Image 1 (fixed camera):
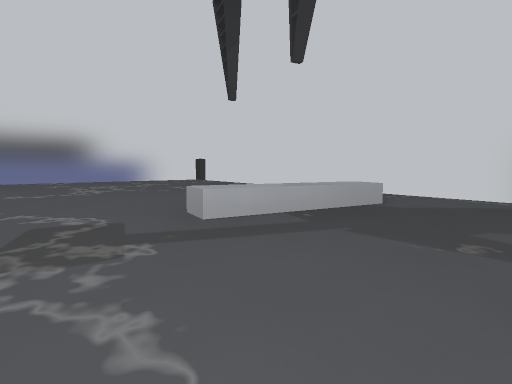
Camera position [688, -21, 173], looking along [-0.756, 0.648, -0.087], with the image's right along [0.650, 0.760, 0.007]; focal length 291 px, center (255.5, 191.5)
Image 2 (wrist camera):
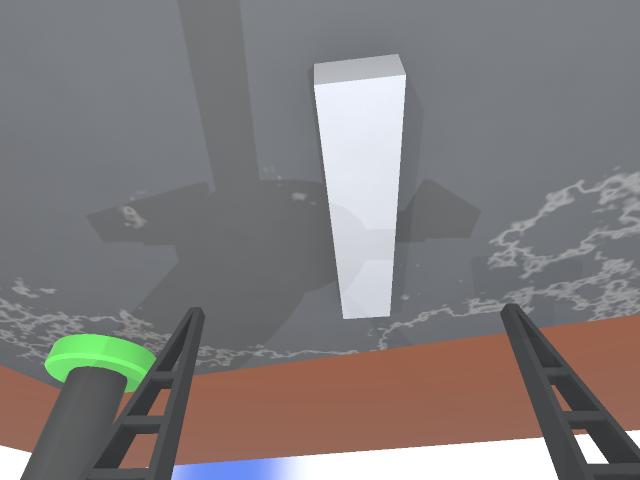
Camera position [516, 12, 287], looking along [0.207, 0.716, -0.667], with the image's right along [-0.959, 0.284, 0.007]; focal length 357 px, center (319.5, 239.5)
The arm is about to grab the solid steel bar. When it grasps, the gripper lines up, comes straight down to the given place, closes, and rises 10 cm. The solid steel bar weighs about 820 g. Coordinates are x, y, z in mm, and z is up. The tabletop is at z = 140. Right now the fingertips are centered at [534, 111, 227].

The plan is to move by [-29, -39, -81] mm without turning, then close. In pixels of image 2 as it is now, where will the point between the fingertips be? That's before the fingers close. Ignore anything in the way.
[391, 58]

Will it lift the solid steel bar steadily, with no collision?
No

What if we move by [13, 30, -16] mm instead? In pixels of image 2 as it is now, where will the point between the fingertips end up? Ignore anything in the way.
[336, 316]

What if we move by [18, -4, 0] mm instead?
[295, 311]
